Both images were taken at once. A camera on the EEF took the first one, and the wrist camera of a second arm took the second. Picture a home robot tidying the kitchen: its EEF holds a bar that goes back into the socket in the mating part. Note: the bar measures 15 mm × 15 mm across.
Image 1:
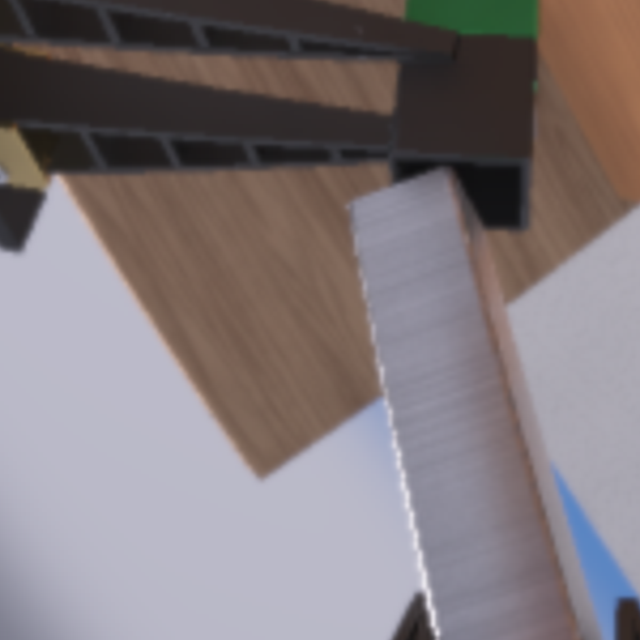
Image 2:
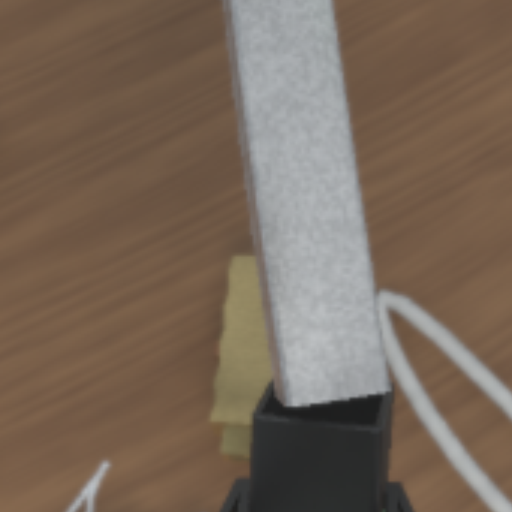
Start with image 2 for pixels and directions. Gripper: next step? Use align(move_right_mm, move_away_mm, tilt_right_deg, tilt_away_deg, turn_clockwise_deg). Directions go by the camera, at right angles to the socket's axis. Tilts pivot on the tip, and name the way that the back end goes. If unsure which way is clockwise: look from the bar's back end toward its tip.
align(-0.8, 5.9, 11, -16, 18)
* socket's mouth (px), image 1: [460, 195]
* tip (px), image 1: [417, 219]
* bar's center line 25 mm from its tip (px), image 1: [449, 355]
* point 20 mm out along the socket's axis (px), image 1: [451, 322]
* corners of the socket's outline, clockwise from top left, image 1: [397, 159], [522, 165], [521, 228], [403, 223]
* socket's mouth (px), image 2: [326, 398]
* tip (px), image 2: [331, 393]
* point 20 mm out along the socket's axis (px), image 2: [332, 276]
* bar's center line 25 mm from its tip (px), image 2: [306, 228]
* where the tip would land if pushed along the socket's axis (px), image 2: [330, 414]
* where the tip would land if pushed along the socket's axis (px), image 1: [419, 198]
